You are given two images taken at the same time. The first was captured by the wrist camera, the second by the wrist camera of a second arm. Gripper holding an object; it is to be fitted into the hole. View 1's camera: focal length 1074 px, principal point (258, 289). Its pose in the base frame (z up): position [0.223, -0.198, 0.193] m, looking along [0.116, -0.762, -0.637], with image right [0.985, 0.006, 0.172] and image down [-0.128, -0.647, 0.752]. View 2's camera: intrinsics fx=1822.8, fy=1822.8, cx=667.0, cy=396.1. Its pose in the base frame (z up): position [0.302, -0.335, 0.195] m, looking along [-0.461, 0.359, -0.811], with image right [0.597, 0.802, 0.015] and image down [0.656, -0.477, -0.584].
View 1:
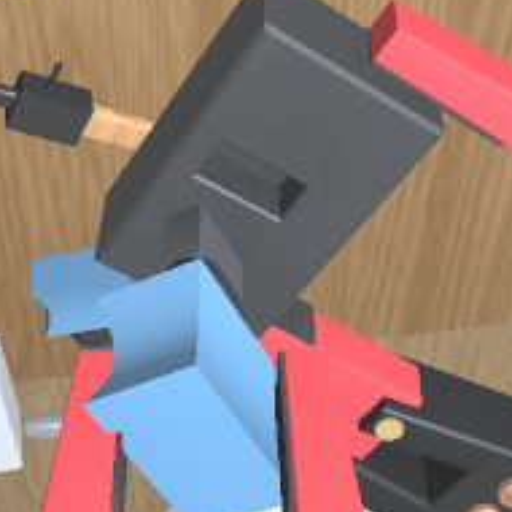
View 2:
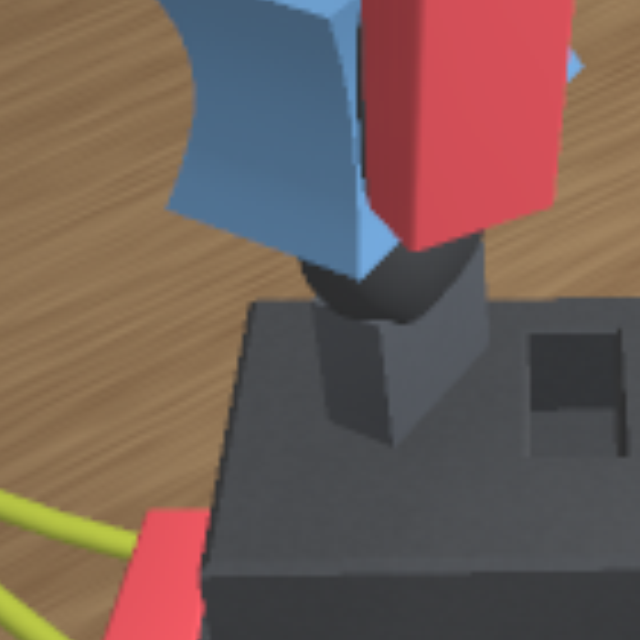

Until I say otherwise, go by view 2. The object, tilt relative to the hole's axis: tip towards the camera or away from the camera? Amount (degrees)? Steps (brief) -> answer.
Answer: Tip at (411, 385)
10 mm back along its center line: (399, 269)
If it were straight, that would be at (402, 267)
The difference has a component of 2.0 px towards the camera
At about 9.35 px/mm, that's 2.0 / 9.35 = 0.2 mm
Its rear end leans asin(0.2 / 10) = 1° that way, so its tip points away from the camera
Final answer: away, 1°

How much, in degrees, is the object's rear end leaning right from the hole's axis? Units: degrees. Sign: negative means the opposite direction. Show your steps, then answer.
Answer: Tip at (411, 385)
10 mm back along its center line: (399, 269)
If it were straight, that would be at (402, 267)
The difference has a component of 2.7 px left
At about 15.69 px/mm, that's 2.7 / 15.69 = 0.2 mm
Its rear end leans asin(0.2 / 10) = 1° that way, so its tip points right
Final answer: -1

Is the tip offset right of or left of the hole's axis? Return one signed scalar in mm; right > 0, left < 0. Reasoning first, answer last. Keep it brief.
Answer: Tip at (411, 385), hole at (573, 388)
Gap along the axis ≈ 0.3 mm
Pushed straight in, it lands at (411, 388)
Its miss has a component of 162.6 px left
Scale that way ≈ 14.73 px/mm
Offset = 162.6 / 14.73 = 11.0 mm
Final answer: -11.0

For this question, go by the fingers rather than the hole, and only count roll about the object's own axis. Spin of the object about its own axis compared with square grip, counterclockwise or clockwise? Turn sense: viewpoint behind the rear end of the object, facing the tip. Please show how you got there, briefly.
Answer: Across its tip, its midline runs from (380, 373) to (441, 397)
Square in the fingers, that would run from (393, 365) to (428, 405)
So it's rolled about 28° counterclockwise
Final answer: counterclockwise

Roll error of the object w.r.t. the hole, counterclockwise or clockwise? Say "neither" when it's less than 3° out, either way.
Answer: clockwise

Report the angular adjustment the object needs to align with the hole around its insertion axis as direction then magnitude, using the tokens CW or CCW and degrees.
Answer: CCW 31

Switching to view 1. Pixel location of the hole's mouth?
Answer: (251, 182)

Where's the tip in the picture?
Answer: (205, 239)

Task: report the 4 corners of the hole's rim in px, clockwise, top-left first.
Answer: (221, 141), (306, 188), (279, 220), (196, 175)

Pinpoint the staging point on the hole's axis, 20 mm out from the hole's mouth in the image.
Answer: (250, 283)

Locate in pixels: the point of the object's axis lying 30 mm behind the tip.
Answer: (197, 408)

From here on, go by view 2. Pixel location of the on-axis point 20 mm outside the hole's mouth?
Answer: (574, 140)

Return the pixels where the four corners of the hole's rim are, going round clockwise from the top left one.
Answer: (528, 329), (615, 329), (623, 452), (528, 453)

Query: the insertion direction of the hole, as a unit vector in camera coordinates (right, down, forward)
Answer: [-0.04, 0.76, 0.65]

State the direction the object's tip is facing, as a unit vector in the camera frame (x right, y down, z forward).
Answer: [-0.02, 0.74, 0.67]

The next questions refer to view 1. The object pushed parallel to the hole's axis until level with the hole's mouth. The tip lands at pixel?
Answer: (205, 238)

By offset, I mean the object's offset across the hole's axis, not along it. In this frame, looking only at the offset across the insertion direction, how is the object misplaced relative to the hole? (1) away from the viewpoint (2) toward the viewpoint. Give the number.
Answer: 1

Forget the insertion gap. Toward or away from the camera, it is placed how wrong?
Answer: Too far away from the camera

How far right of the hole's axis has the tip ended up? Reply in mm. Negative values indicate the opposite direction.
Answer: -5.8
